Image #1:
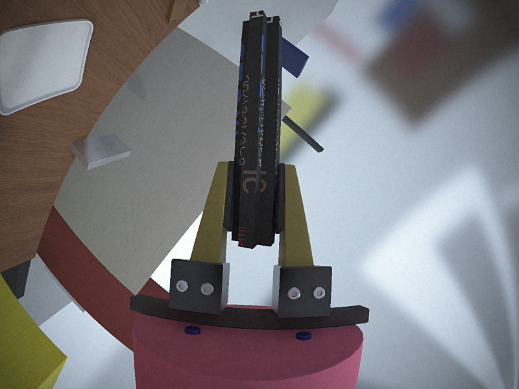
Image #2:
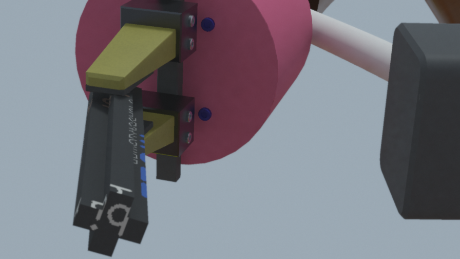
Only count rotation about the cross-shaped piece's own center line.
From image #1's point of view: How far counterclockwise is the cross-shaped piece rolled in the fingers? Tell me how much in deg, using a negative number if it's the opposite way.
19

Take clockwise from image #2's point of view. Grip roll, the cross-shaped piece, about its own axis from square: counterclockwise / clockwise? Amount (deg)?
clockwise, 19 degrees

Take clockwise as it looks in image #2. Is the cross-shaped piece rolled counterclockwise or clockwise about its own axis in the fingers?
clockwise

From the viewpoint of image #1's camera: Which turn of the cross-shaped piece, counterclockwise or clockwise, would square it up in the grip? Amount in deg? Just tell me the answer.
clockwise, 19 degrees
